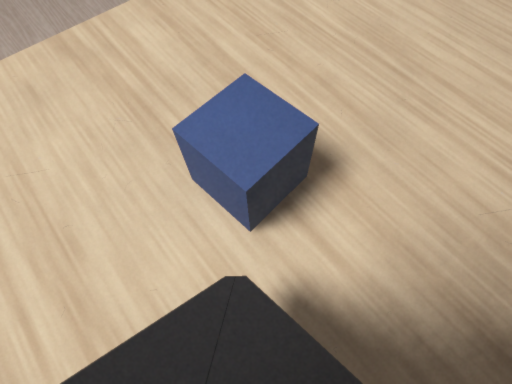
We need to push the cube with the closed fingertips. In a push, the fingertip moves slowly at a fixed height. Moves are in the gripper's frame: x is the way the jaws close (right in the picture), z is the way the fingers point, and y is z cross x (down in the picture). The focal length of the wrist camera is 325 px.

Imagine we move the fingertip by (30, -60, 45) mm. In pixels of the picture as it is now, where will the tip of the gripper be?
(298, 134)

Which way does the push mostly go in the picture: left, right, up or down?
up

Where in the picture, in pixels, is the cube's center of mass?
(247, 155)

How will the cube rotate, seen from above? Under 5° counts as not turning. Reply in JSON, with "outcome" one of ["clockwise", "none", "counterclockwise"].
{"outcome": "counterclockwise"}
